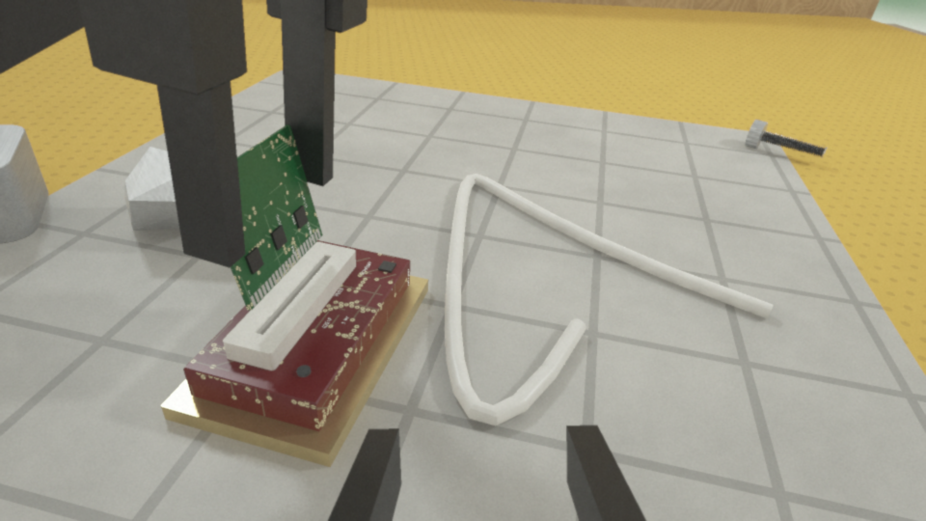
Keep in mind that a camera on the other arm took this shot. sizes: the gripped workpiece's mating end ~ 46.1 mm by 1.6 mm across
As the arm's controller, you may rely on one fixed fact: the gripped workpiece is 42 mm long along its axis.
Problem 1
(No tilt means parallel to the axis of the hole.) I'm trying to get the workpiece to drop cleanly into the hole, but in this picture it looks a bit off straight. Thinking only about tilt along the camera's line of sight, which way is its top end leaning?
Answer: Away from the camera
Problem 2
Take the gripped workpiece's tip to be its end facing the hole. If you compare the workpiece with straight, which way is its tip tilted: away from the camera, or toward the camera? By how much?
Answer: Toward the camera, 6 degrees
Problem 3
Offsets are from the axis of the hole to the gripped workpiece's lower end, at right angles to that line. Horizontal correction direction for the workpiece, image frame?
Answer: right
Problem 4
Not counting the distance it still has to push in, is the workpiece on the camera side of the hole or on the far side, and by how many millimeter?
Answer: On the far side, 1.0 mm.
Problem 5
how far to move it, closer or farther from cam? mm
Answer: closer, 1.0 mm
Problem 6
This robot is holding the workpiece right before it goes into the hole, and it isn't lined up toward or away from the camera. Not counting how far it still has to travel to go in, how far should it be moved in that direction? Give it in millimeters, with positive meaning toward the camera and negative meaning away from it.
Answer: +1.0 mm
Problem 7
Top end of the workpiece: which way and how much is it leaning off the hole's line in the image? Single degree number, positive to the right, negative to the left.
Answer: -10°
